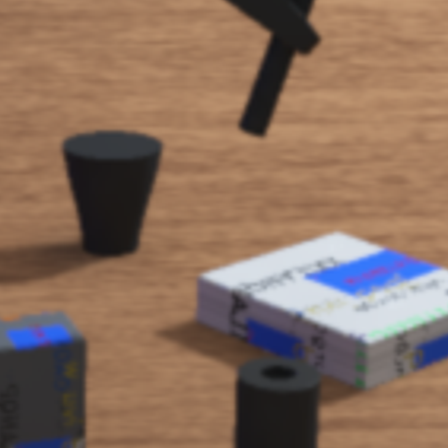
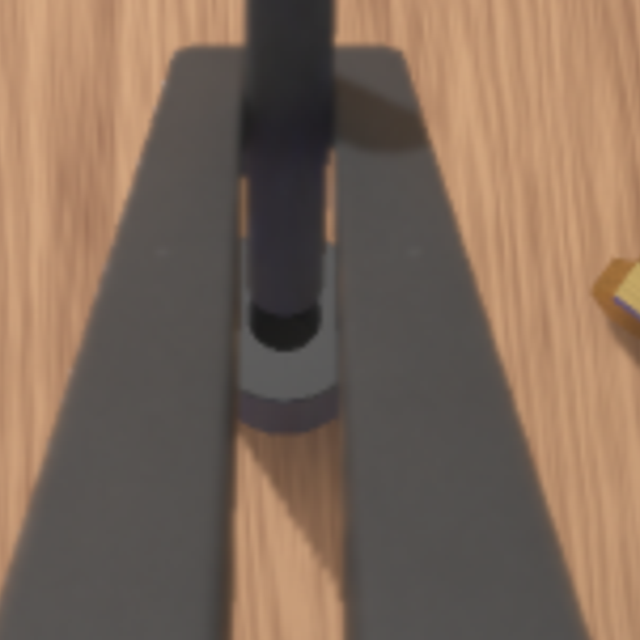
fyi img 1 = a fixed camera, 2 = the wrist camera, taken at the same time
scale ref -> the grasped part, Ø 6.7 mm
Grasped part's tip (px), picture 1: [251, 131]
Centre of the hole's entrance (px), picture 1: [278, 372]
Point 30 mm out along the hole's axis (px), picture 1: [283, 249]
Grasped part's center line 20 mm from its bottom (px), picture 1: [281, 49]
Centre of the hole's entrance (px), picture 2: [284, 314]
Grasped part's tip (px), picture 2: [284, 280]
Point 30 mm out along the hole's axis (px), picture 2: [284, 256]
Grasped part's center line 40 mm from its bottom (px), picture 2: [290, 3]
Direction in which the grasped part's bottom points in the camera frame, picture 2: [-0.01, 0.55, 0.83]
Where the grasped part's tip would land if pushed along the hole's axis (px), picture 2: [285, 389]
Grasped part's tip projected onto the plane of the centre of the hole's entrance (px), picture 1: [243, 373]
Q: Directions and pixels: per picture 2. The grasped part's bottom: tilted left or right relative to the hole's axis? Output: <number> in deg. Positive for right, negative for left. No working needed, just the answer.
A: -1
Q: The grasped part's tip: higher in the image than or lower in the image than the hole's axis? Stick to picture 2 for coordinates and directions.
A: Lower
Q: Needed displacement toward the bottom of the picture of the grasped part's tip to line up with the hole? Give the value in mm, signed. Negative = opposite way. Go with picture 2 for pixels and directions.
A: -8.3
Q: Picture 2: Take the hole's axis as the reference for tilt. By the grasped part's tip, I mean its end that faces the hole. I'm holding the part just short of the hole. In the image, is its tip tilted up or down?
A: Down
